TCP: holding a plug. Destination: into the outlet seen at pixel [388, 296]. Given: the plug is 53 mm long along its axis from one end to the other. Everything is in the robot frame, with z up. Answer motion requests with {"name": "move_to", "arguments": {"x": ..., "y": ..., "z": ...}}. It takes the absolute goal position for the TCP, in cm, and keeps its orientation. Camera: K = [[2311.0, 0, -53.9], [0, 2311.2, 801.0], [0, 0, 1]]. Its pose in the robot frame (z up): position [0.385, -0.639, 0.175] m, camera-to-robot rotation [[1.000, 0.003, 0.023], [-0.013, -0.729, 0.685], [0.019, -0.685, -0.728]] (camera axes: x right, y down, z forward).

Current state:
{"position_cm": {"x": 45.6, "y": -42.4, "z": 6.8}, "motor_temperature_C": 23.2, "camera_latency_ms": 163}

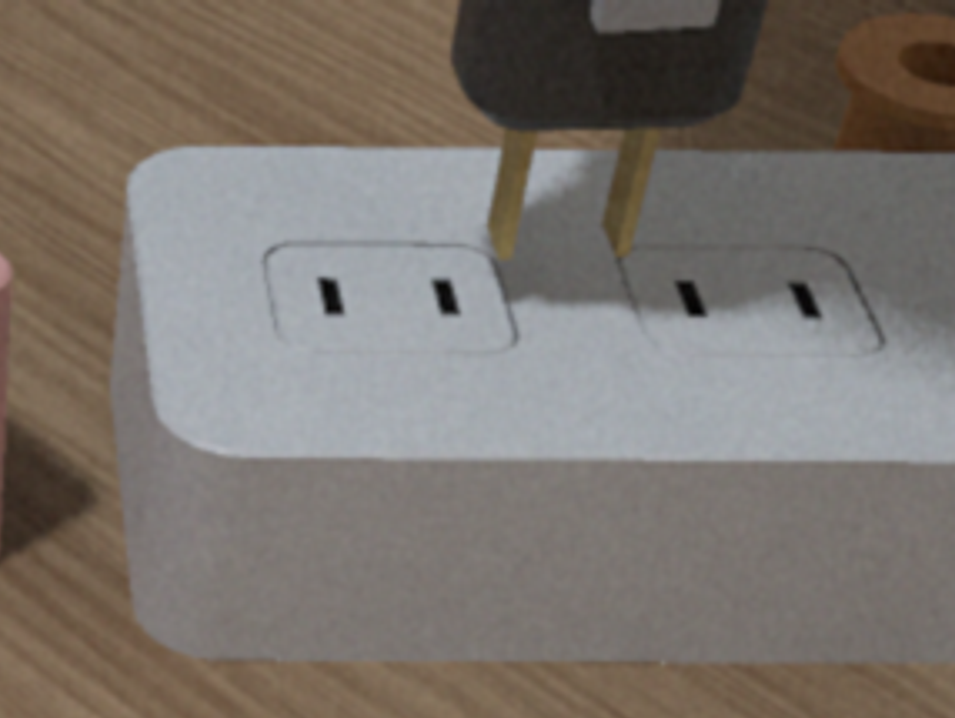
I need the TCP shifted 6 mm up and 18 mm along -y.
{"name": "move_to", "arguments": {"x": 45.6, "y": -44.2, "z": 7.4}}

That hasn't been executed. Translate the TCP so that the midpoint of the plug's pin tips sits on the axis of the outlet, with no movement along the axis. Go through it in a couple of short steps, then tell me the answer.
Now at {"x": 45.6, "y": -42.4, "z": 6.8}
Move by {"x": -1.7, "y": 0.0, "z": 0.0}
x: 45.6 - 1.7 = 43.9
y: -42.4 + 0.0 = -42.4
z: 6.8 + 0.0 = 6.8
=> {"name": "move_to", "arguments": {"x": 43.9, "y": -42.4, "z": 6.8}}
